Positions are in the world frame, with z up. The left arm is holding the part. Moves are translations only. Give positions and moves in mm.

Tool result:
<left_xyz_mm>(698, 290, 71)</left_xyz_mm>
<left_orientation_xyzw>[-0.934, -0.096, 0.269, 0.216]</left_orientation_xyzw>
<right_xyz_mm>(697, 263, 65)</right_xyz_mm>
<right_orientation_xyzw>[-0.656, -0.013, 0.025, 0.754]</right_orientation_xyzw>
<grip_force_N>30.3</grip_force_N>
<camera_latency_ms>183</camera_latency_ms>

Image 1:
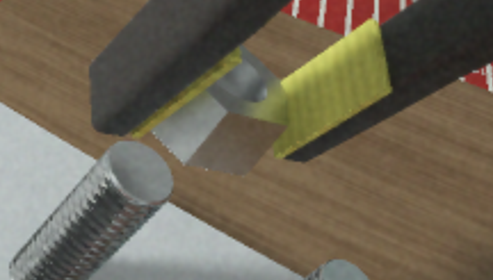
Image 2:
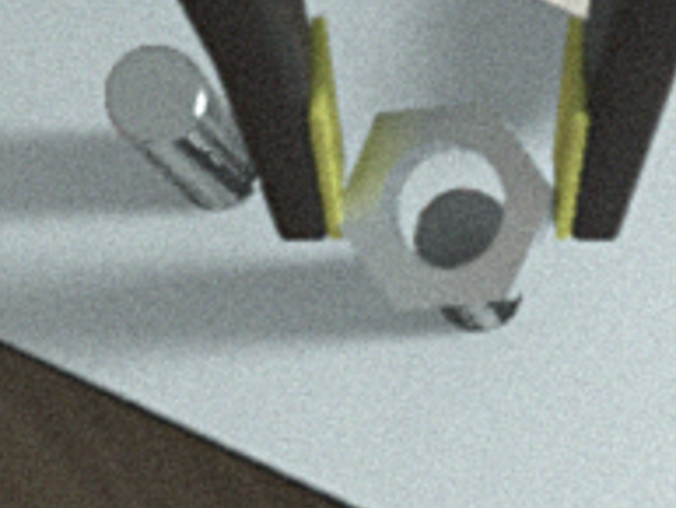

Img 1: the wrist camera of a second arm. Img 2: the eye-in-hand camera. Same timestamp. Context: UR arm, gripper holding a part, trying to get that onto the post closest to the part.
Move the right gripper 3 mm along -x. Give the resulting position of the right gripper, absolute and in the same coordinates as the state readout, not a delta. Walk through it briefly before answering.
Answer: Now at (697, 263, 65)
Move by (-3, 0, 0)
x: 697 - 3 = 694
y: 263 + 0 = 263
z: 65 + 0 = 65
=> (694, 263, 65)

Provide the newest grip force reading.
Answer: 30.3 N
